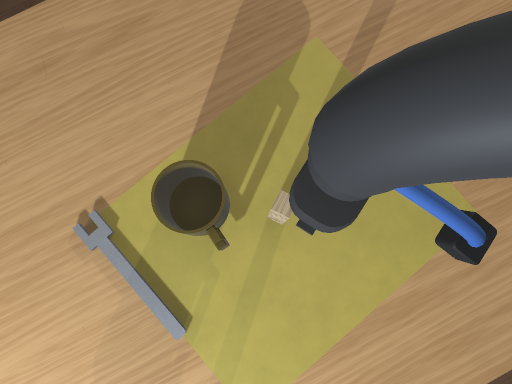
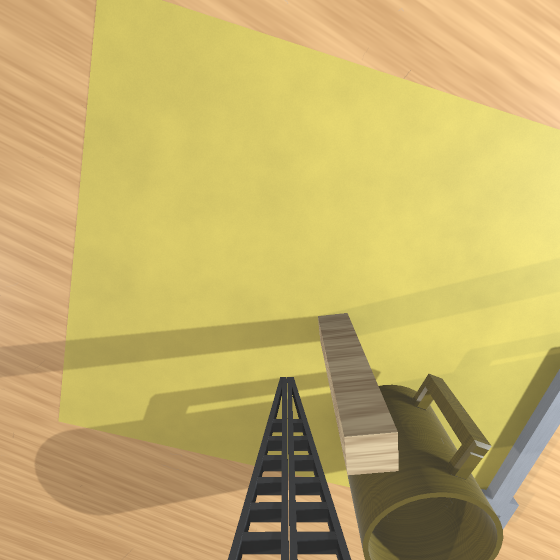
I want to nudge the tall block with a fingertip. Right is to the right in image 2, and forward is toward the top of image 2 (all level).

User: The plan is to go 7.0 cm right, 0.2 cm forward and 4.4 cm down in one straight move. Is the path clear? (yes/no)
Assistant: yes
